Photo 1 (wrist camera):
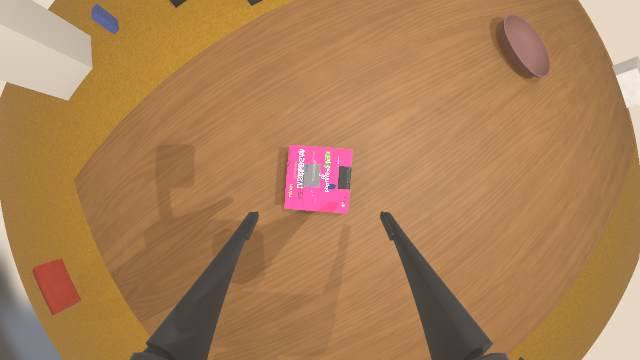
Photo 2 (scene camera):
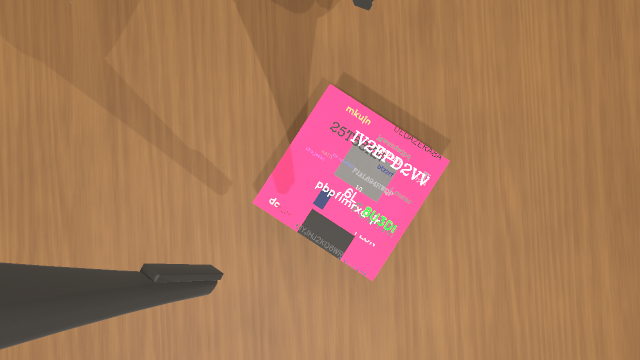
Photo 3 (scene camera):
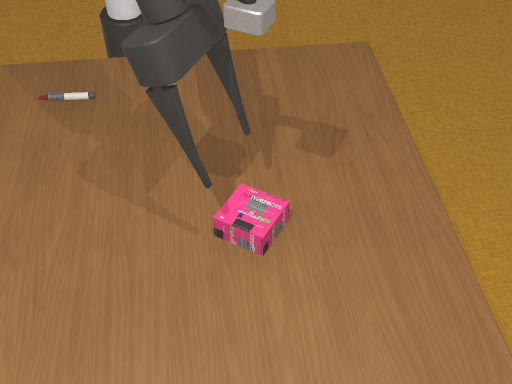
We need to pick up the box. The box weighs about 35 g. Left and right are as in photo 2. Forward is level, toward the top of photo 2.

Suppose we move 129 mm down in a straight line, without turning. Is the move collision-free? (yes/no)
no
